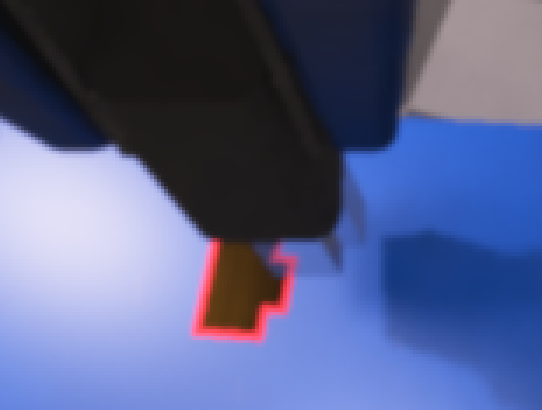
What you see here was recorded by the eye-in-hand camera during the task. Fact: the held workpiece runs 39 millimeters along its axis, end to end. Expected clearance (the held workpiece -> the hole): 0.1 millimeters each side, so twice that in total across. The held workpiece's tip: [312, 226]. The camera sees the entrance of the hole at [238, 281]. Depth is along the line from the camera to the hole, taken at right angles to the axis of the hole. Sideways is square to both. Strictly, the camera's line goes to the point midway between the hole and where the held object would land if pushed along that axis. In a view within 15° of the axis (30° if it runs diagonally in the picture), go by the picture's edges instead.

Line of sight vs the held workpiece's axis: 27.0°
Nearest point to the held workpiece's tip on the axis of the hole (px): [196, 255]
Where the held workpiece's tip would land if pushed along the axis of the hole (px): [347, 254]
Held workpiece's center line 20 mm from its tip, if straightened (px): [216, 148]
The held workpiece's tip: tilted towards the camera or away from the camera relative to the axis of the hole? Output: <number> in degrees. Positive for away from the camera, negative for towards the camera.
6.5
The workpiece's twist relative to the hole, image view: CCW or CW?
CCW
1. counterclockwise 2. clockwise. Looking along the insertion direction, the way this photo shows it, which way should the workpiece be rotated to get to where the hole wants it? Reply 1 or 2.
2
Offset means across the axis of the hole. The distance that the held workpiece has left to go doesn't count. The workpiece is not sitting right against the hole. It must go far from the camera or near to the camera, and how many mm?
Far from the camera, by 8.8 mm.
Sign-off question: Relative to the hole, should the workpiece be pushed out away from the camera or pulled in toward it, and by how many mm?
Out away from the camera, 8.8 mm
